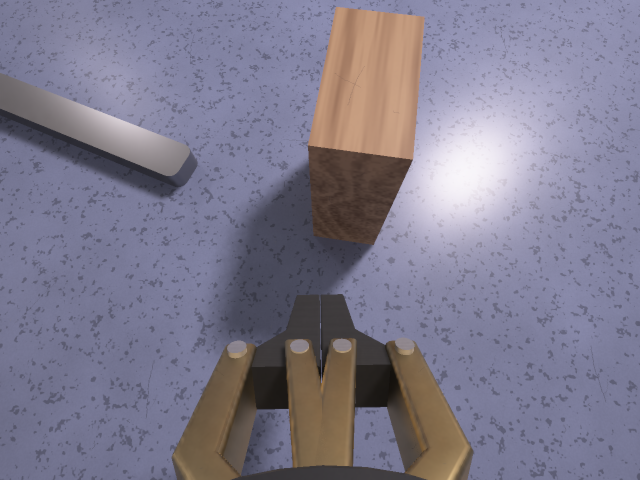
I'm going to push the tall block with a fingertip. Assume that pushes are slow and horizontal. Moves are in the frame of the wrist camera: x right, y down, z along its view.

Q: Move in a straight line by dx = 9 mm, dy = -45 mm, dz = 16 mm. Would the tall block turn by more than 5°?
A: No.

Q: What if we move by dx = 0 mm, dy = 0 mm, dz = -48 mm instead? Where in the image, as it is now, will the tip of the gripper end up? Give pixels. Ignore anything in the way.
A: [320, 366]

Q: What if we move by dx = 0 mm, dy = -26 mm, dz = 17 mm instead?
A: [320, 234]

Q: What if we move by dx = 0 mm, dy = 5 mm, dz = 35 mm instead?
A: [320, 307]

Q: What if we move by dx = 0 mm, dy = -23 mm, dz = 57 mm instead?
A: [320, 241]

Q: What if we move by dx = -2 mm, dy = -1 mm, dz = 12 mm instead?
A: [314, 303]

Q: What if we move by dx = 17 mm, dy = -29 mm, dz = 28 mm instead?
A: [361, 227]

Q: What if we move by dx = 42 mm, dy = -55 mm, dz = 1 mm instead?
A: [448, 145]
